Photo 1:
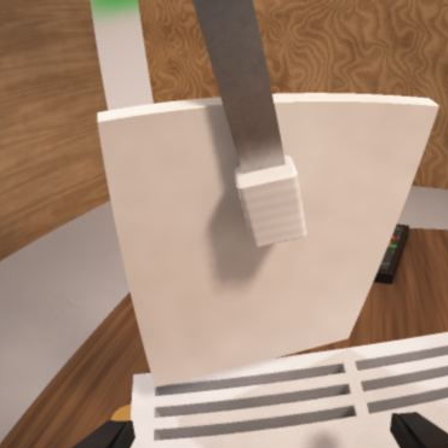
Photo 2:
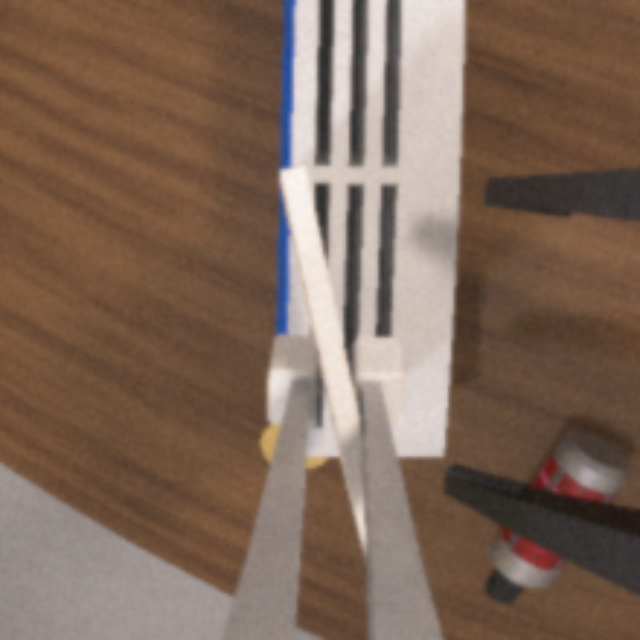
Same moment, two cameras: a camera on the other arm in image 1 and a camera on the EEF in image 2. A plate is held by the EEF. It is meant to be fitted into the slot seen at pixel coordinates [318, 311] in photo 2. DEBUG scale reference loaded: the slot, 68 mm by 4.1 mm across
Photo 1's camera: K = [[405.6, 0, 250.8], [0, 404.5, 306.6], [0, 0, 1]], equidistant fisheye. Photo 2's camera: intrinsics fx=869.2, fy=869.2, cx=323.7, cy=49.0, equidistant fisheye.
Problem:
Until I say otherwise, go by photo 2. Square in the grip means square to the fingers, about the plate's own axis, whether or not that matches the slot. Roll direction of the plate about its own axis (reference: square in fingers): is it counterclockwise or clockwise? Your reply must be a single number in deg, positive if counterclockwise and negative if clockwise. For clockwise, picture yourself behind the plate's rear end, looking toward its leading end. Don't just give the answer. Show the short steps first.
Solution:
Across its leading end, its midline runs from (307, 313) to (322, 310)
Square in the fingers, that would run from (307, 311) to (322, 312)
So it's rolled about 14° counterclockwise
Final answer: 14

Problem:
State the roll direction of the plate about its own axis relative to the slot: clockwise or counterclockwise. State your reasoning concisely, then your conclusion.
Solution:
Across its leading end, its midline runs from (307, 313) to (322, 310)
Matched to the slot, that would run from (307, 311) to (322, 311)
So it's rolled about 13° counterclockwise
Final answer: counterclockwise

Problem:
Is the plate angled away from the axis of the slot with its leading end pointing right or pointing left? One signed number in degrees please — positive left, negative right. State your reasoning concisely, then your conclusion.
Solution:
Leading end at (315, 311)
50 mm back along its center line: (326, 346)
If it were straight, that would be at (316, 383)
The difference has a component of 10.9 px right
At about 5.25 px/mm, that's 10.9 / 5.25 = 2.1 mm
Its rear end leans asin(2.1 / 50) = 2° that way, so its leading end points left
Final answer: 2

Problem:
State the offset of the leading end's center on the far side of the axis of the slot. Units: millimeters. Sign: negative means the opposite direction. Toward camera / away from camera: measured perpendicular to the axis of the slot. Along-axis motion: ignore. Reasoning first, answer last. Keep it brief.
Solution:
Photo 2: leading end at (315, 311), slot at (318, 311)
Photo 1: leading end at (255, 358), slot at (249, 380)
Let g be the gap along the axis, d the offset away from photo 2's camera, and s the offset to the right in photo 2
s ≈ -0.9 mm
In photo 2 it looks 0.2 mm out along the axis: 0.28 g + 0.96 d + 0.01 s = 0.2
In photo 1 it looks 6.8 mm out along the axis: 0.5 g + 0.02 d - 0.86 s = 6.8
Solving: g = 12.2 mm, d = -3.3 mm
Final answer: -3.3

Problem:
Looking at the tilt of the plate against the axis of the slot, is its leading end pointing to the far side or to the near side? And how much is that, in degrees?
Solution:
9° to the far side

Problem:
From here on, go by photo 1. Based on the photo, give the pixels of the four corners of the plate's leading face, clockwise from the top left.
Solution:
(152, 377), (343, 330), (348, 338), (154, 387)

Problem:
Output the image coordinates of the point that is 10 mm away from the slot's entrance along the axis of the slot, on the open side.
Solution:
(246, 365)

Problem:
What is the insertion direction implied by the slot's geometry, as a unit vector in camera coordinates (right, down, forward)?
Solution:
[0.08, 0.64, 0.76]

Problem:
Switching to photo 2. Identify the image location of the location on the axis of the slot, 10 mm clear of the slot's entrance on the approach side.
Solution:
(319, 322)

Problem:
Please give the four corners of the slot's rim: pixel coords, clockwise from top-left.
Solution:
(314, 183), (330, 183), (323, 428), (307, 428)

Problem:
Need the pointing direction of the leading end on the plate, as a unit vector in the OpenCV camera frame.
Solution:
[-0.05, 0.17, 0.98]

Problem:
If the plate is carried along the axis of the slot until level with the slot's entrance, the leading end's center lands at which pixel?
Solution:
(315, 298)

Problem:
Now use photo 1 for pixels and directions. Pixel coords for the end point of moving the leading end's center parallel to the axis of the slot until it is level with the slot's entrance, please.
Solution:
(258, 376)

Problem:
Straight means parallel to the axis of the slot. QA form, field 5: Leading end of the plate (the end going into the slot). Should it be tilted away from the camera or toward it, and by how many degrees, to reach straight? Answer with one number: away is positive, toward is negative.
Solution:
-2°

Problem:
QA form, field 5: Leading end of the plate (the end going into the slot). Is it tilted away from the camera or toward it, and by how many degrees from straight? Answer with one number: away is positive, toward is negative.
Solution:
2°
